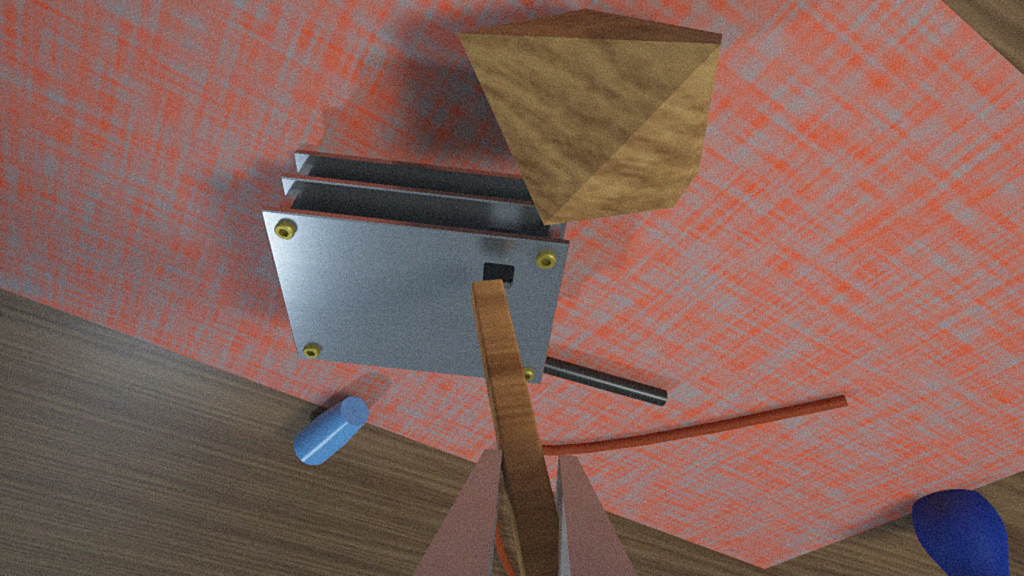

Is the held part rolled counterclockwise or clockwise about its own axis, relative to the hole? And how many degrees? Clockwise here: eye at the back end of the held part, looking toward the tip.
counterclockwise, 3 deg
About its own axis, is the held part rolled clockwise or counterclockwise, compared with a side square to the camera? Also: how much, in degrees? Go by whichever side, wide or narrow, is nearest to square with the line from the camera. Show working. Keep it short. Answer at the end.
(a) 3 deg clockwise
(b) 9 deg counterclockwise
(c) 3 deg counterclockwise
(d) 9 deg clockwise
Across its tip, its midline runs from (471, 293) to (502, 290)
Square to the camera, that would run from (471, 295) to (501, 288)
So it's rolled about 9° clockwise
=> d
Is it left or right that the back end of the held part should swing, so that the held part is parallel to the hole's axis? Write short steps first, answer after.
Tip at (486, 291)
50 mm back along its center line: (522, 462)
If it were straight, that would be at (463, 463)
The difference has a component of 58.8 px right
At about 4.85 px/mm, that's 58.8 / 4.85 = 12.1 mm
Its back end leans asin(12.1 / 50) = 14° that way, so its tip points left
=> left
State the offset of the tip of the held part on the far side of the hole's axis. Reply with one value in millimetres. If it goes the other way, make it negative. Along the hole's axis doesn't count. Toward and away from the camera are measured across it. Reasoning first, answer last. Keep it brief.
Tip at (486, 291), hole at (498, 275)
Gap along the axis ≈ 9.7 mm
Pushed straight in, it lands at (490, 266)
Its miss has a component of 7.9 px to the near side
Scale that way ≈ 2.63 px/mm
Offset = 7.9 / 2.63 = 3.0 mm
=> -3.0
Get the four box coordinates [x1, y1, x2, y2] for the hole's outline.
[481, 262, 514, 288]
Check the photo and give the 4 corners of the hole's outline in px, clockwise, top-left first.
(483, 262), (514, 266), (512, 288), (481, 285)
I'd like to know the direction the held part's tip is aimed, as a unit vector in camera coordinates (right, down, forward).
[-0.18, -0.70, 0.69]
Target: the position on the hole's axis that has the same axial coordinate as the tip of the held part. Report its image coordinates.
(495, 300)
